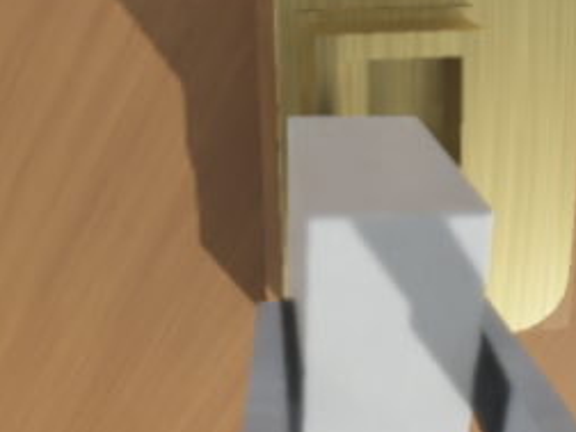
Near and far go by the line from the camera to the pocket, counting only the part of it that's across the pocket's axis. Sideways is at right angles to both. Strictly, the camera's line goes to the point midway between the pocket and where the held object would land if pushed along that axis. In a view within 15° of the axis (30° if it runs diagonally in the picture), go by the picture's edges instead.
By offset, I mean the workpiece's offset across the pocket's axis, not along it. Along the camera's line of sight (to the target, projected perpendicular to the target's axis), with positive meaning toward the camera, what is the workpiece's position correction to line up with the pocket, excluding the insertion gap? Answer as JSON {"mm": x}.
{"mm": 2.4}

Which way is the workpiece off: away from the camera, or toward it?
away

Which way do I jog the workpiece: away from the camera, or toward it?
toward

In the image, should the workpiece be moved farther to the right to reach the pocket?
Yes

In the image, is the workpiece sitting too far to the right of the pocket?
No

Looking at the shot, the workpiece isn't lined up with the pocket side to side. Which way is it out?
Left

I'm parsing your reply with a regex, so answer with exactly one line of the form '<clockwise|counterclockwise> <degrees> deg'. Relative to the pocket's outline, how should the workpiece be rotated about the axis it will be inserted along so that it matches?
counterclockwise 2 deg

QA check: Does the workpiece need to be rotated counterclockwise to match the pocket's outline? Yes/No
Yes

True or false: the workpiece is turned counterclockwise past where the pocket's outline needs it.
False
